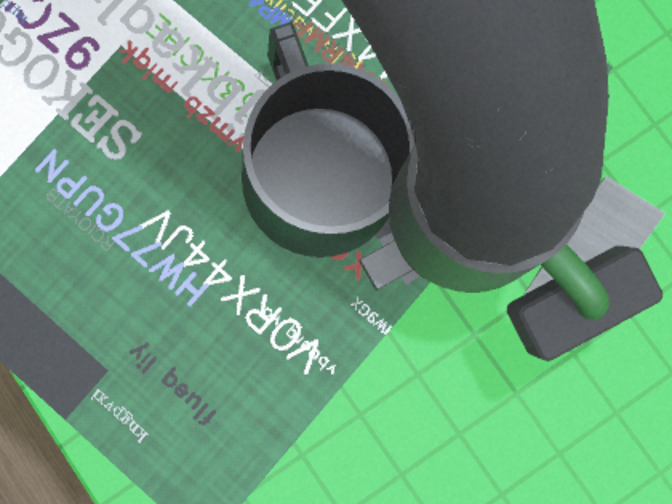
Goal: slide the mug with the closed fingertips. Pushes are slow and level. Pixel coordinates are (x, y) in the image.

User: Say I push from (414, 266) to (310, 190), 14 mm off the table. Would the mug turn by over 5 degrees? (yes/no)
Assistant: yes

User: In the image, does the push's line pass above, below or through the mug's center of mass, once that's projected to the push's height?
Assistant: Below it

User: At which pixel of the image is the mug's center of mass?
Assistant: (319, 156)
